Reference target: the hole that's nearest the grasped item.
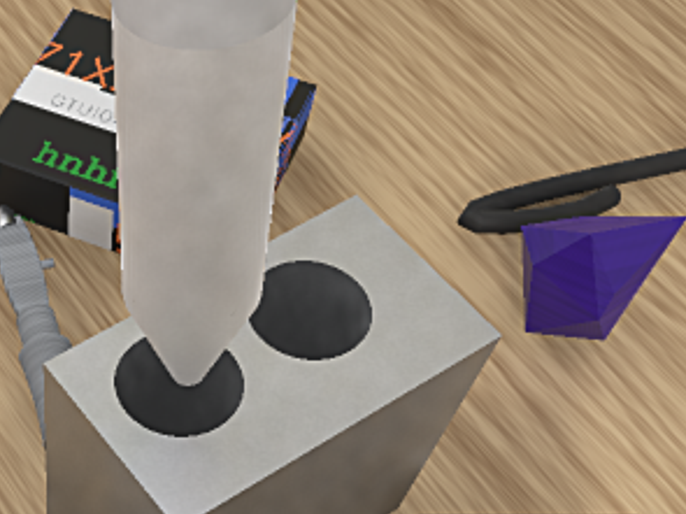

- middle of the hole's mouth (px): [179, 382]
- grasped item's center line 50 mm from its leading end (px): [199, 99]
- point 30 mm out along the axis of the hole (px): [201, 254]
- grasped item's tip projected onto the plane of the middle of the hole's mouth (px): [185, 391]
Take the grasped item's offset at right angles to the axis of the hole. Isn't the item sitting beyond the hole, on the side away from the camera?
No
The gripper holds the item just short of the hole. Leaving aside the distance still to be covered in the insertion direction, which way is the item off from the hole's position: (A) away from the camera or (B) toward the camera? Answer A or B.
B
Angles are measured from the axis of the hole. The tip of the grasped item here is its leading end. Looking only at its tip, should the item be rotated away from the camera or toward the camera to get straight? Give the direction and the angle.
Away from the camera, 3.3°
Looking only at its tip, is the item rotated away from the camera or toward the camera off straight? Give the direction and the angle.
Toward the camera, 3.3°
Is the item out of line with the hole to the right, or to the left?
right
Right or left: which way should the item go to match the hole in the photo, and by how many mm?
Left, 1.3 mm
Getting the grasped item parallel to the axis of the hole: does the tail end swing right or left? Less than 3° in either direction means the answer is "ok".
right
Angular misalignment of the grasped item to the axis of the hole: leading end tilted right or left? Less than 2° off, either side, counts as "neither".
right
